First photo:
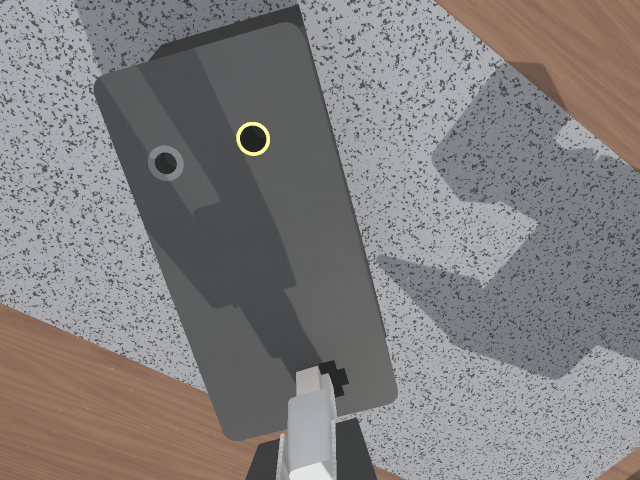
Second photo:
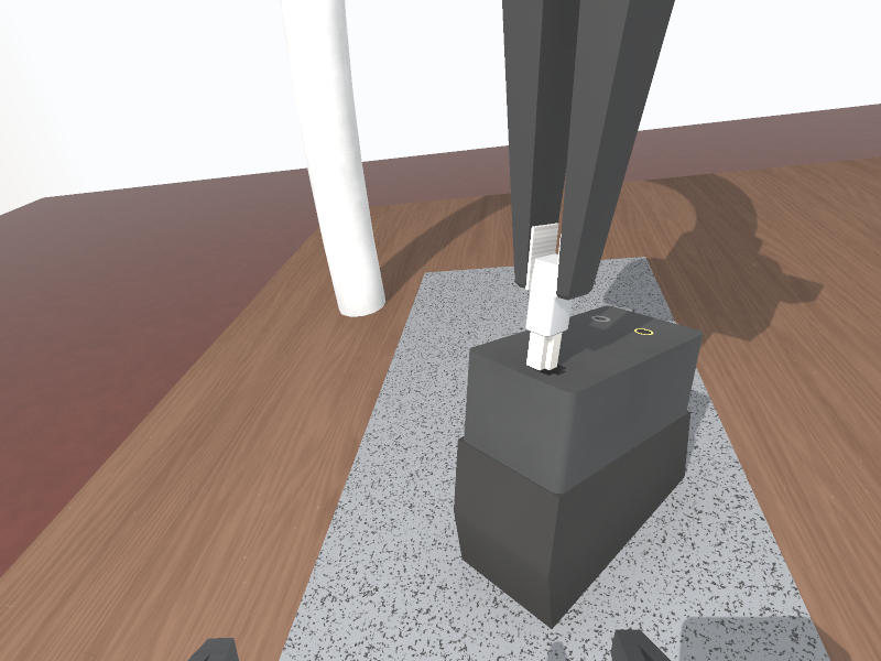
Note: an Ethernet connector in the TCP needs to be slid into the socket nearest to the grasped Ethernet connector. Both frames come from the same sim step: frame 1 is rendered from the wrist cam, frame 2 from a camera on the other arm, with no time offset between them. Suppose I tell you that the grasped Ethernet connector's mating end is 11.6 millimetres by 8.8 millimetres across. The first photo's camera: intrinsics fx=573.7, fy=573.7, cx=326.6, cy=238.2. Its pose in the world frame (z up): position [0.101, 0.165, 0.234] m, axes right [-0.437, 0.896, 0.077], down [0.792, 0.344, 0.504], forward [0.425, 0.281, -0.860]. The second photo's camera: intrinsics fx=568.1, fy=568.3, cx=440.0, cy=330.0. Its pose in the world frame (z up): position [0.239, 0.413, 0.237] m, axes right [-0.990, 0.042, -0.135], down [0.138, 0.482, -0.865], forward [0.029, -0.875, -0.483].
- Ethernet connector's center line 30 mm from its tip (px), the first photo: [317, 451]
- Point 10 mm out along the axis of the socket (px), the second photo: [553, 345]
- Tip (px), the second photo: [541, 364]
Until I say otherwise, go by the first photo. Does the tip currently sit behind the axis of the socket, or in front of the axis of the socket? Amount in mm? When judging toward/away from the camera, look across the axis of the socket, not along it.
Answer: Behind, 1 mm
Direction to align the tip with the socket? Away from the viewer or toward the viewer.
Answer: Toward
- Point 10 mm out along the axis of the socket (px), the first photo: [328, 399]
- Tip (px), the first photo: [312, 385]
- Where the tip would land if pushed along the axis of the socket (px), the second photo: [541, 365]
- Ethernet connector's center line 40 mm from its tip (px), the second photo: [555, 267]
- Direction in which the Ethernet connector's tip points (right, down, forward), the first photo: [-0.06, -0.29, 0.95]
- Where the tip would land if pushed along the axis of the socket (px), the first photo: [312, 384]
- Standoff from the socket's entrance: 0 mm
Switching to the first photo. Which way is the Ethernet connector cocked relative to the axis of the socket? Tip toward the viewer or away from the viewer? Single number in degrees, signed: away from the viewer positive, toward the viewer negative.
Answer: 0
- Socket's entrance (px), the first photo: [327, 380]
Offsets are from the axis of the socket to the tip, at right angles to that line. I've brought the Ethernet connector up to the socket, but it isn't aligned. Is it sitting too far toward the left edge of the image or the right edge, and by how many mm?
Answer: The left edge, 4 mm
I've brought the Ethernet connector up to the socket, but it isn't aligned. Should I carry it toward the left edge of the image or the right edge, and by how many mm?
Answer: The right edge, 4 mm
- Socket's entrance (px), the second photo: [550, 368]
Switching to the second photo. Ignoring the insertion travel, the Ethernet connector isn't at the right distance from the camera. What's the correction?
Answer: Bring it closer to the camera.
